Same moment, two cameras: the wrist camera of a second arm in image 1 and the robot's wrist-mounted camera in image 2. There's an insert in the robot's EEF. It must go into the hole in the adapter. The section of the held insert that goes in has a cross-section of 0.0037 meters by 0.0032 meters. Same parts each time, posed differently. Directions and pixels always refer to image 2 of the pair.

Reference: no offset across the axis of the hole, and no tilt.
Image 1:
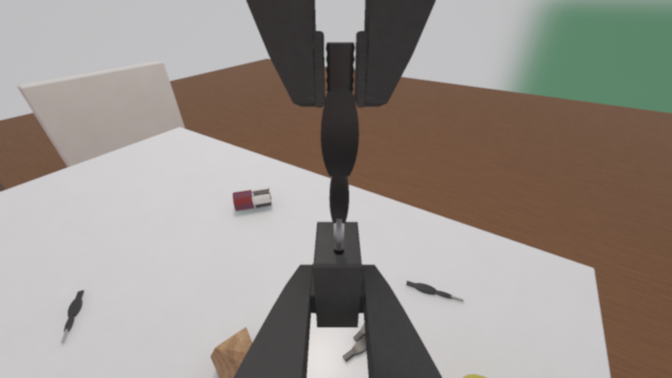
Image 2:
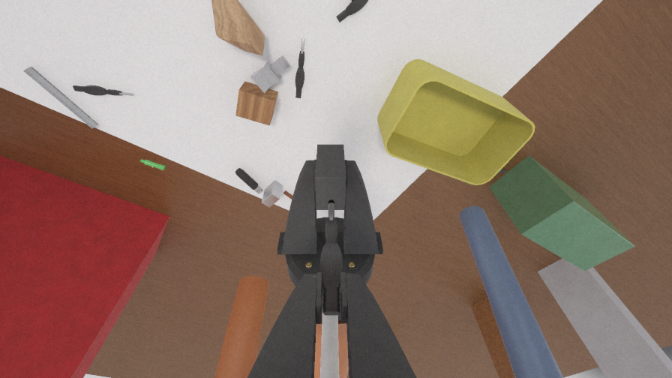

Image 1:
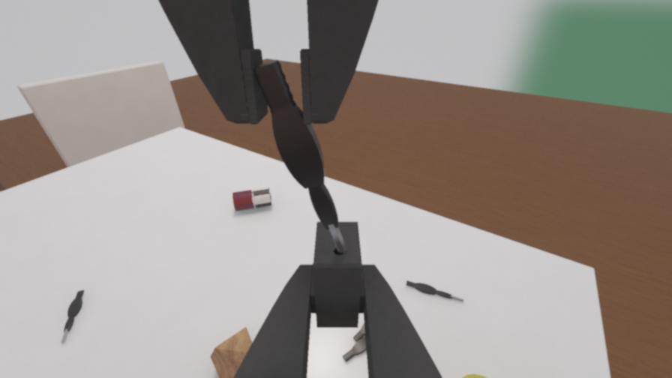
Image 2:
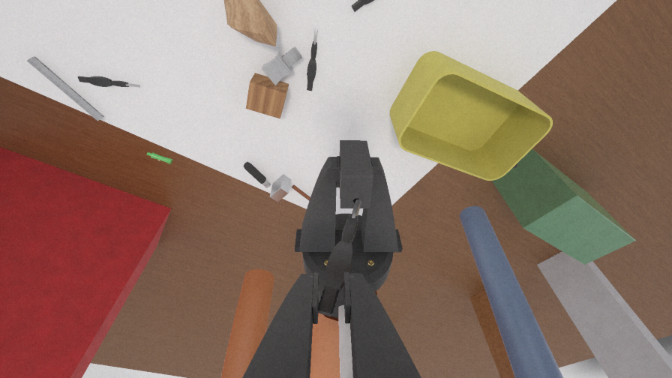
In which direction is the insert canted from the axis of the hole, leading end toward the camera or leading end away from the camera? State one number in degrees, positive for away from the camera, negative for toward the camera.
-1

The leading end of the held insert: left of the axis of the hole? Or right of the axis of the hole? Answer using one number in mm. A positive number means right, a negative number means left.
+1.3

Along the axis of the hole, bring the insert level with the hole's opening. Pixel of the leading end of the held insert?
(358, 200)
